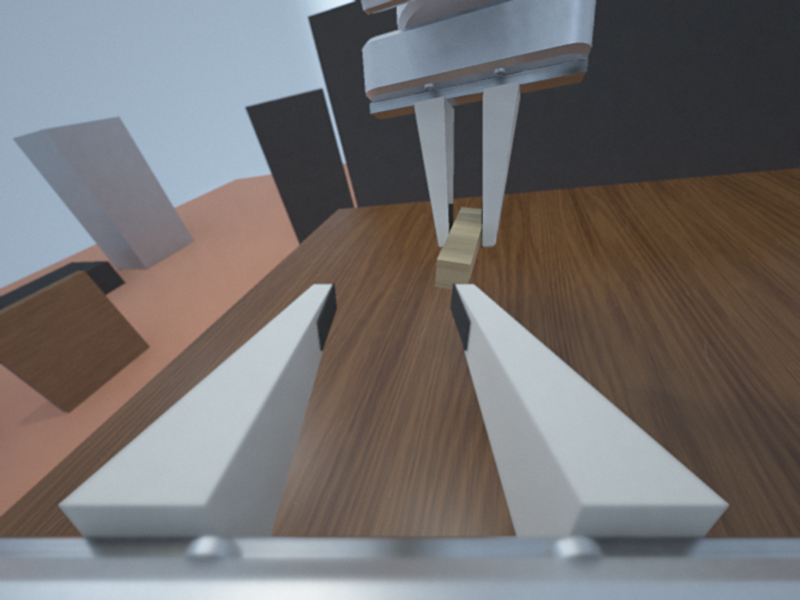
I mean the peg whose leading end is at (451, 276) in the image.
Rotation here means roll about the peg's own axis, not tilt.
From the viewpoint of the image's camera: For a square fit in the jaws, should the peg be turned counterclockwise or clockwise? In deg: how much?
Counterclockwise, 10.0°
